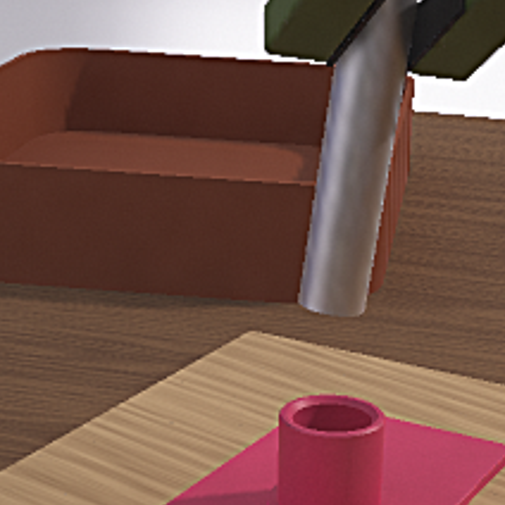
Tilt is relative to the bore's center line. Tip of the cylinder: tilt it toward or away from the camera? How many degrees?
Away, 2°

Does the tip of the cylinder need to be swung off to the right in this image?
Yes.

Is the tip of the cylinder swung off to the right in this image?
No.

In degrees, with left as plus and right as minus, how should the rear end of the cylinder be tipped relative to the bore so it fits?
+7°

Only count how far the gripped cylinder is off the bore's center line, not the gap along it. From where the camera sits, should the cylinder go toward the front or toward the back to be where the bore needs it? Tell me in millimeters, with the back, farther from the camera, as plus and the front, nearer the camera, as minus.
-4.2 mm

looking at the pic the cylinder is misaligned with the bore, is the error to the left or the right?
to the left

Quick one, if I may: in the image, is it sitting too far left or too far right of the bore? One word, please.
left

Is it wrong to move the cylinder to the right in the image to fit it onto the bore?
No
